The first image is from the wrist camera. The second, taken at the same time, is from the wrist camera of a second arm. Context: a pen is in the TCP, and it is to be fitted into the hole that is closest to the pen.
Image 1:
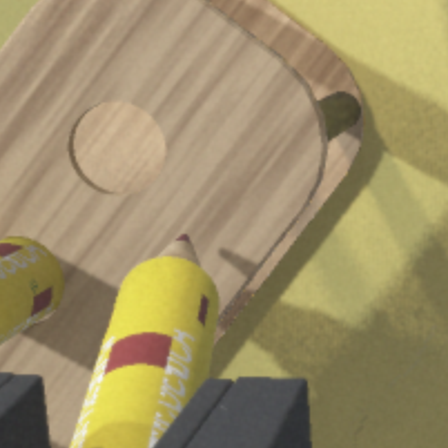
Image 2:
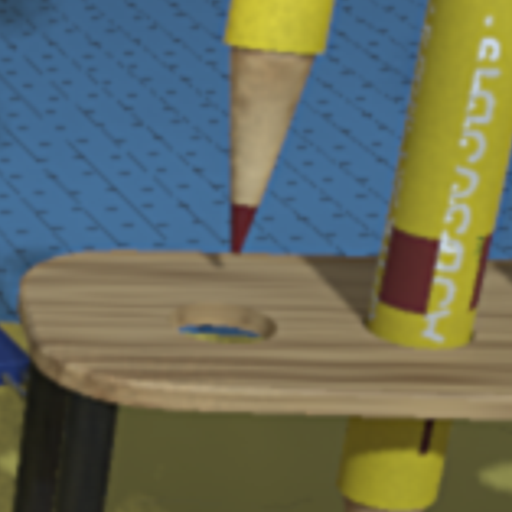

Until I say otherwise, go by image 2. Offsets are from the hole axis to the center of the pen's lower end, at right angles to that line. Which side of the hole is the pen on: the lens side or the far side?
the far side

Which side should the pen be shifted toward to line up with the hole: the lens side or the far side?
the lens side

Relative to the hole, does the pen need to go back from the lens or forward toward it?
Forward toward the lens, 12.3 mm.

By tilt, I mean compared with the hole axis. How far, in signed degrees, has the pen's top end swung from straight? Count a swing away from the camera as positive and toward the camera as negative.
+12°
